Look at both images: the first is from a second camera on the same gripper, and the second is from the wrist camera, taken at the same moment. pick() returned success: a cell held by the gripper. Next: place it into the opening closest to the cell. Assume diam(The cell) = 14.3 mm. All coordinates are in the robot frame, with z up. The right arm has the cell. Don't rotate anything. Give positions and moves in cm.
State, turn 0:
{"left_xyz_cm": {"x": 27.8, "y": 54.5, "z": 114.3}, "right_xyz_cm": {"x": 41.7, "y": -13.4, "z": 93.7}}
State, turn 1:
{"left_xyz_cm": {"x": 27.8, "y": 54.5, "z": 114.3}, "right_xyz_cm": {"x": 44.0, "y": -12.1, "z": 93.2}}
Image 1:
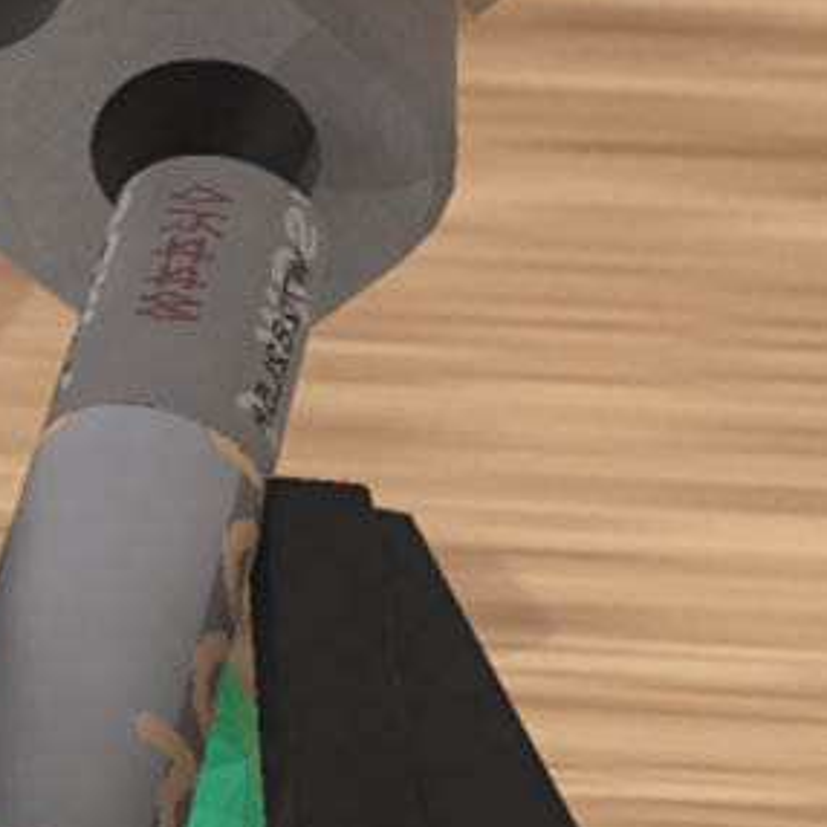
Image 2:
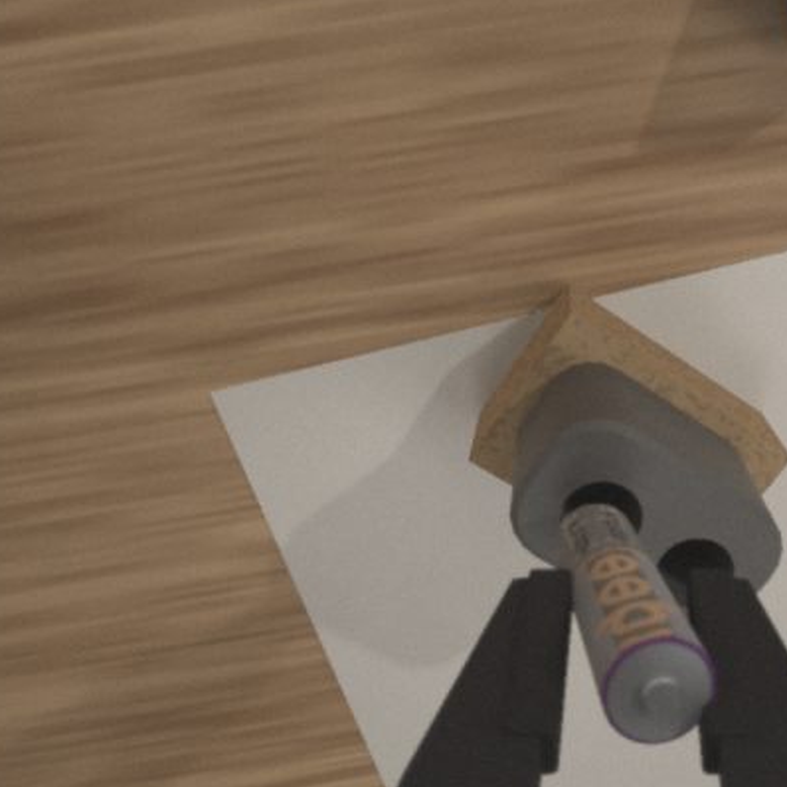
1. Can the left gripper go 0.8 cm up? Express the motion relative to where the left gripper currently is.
{"x": 0.0, "y": 0.0, "z": 0.8}
